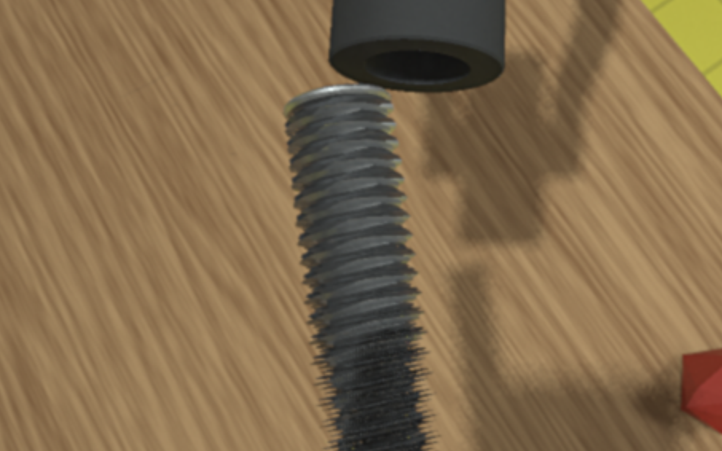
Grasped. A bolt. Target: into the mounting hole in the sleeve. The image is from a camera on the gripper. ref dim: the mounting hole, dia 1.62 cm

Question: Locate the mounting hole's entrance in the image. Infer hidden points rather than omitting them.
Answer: x=417, y=68

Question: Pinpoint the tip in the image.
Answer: x=337, y=101

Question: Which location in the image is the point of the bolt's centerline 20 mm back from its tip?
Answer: x=355, y=236

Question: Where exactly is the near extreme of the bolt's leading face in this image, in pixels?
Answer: x=336, y=84

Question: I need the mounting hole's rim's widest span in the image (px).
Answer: 108

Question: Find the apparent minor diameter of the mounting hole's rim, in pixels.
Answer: 34

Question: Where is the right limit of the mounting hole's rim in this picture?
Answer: x=470, y=71

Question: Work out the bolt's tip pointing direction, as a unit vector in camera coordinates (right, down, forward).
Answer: [-0.19, -0.94, 0.29]

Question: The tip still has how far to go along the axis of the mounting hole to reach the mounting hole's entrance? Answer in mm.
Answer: 6.8 mm

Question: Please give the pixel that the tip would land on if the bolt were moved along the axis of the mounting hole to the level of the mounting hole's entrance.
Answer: x=340, y=57

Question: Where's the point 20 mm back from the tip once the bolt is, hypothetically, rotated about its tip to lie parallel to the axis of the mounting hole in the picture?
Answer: x=327, y=239

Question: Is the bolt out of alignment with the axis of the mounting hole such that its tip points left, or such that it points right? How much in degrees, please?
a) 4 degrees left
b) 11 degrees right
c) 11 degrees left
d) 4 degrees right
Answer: c

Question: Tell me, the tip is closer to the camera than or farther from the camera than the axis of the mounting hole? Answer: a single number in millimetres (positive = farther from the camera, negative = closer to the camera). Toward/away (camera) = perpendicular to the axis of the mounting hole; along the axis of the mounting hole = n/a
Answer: -2.9

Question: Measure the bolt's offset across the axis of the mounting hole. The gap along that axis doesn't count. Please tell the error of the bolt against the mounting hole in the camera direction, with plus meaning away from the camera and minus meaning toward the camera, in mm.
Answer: -2.9 mm

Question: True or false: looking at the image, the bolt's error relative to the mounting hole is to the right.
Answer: False

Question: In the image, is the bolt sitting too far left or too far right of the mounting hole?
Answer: Left

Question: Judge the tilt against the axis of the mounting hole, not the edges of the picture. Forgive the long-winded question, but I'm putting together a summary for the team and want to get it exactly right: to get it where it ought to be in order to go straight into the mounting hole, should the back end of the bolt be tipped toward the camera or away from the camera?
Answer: Away

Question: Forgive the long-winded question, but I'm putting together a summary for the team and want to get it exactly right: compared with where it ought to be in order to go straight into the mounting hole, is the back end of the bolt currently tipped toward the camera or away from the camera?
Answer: Toward
